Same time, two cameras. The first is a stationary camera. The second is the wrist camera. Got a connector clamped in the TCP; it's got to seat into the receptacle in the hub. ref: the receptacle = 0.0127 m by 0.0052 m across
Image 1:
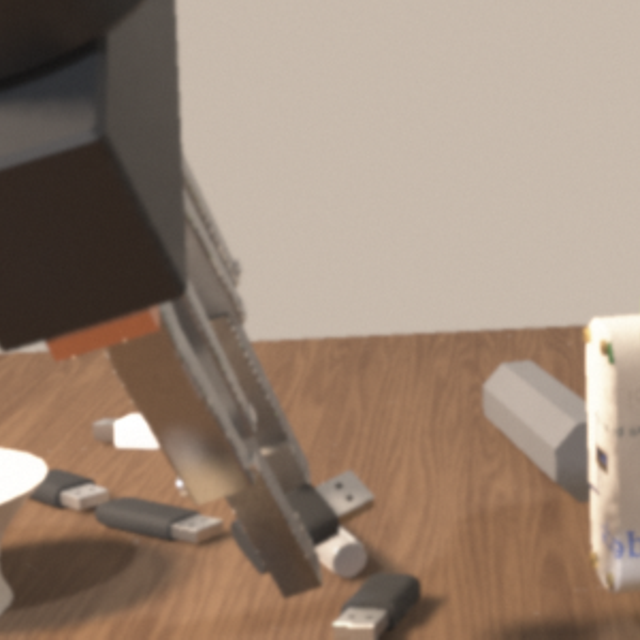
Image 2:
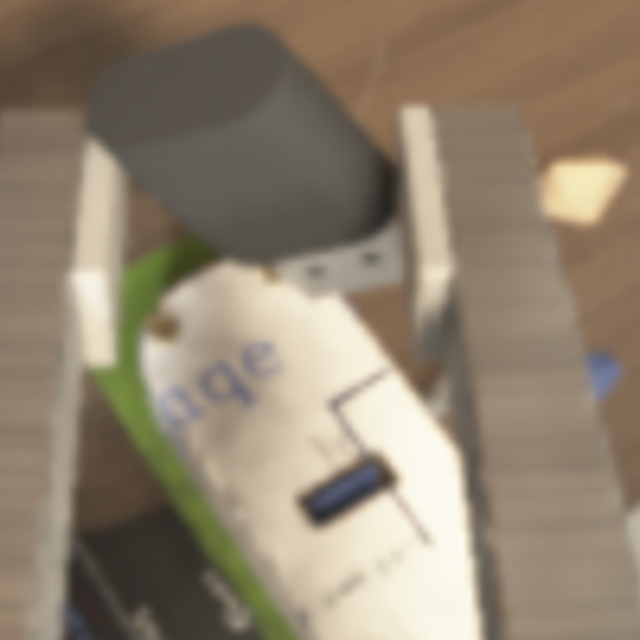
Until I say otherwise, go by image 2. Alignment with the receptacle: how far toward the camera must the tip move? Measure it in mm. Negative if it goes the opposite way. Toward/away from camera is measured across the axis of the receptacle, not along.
1
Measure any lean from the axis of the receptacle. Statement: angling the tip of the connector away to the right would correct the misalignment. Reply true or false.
false
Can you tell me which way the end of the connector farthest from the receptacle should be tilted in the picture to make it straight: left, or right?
Right
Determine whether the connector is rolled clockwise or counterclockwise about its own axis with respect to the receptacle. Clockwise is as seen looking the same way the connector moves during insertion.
Clockwise
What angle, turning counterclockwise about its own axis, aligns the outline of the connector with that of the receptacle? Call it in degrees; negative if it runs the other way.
31
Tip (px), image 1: (362, 488)
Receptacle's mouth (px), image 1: (601, 459)
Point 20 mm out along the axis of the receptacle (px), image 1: (531, 466)
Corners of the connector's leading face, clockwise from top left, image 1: (350, 468), (375, 496), (374, 508), (350, 480)
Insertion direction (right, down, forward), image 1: [0.96, -0.05, 0.29]
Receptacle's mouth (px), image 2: (348, 490)
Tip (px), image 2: (367, 267)
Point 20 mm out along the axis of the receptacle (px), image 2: (353, 440)
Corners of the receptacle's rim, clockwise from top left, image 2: (295, 499), (378, 449), (400, 480), (317, 531)
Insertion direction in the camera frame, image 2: [0.01, 0.61, 0.79]
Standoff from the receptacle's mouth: 66 mm
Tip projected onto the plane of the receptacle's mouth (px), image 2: (347, 483)
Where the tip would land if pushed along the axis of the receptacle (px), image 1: (601, 461)
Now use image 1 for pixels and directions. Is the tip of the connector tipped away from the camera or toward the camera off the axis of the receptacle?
Away
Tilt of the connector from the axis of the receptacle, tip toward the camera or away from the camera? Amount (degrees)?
Away, 17 degrees
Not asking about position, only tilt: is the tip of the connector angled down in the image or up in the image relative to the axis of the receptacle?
Up
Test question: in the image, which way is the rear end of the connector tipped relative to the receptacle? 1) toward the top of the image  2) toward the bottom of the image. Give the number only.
2
